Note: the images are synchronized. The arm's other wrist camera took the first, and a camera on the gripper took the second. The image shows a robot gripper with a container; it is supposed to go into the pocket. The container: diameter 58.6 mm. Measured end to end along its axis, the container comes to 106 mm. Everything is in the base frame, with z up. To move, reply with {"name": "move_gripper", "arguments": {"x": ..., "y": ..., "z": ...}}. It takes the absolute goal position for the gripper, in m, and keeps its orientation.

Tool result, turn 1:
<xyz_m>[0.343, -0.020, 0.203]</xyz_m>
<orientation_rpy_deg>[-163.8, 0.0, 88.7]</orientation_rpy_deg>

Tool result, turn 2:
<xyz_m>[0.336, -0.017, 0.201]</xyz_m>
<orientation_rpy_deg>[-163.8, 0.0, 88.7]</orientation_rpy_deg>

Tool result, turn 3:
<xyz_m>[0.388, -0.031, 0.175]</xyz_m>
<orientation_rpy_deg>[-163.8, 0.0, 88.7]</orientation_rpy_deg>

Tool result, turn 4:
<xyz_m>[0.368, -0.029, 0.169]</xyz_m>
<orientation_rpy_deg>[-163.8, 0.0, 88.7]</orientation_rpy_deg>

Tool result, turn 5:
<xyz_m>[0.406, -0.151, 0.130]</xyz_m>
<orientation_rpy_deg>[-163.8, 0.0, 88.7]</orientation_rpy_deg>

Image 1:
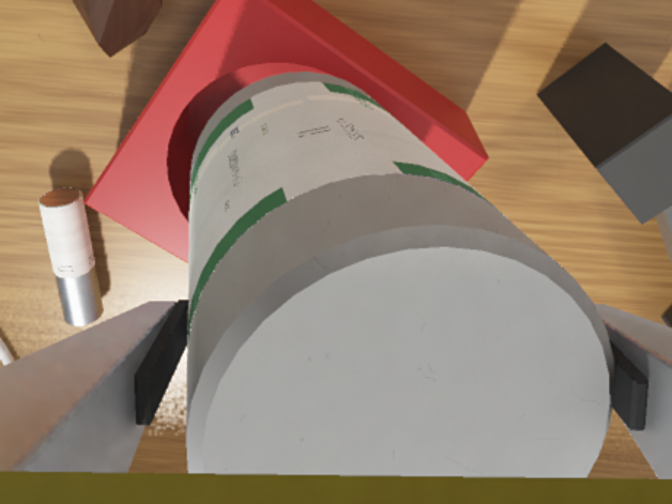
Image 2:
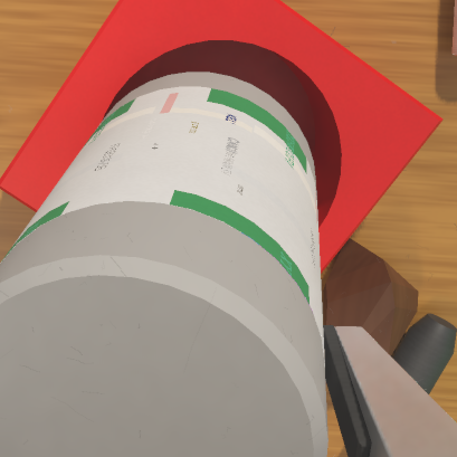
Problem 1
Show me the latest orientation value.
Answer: [-163.8, 0.0, 88.7]
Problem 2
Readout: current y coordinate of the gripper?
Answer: -0.151 m
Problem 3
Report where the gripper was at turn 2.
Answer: [0.336, -0.017, 0.201]
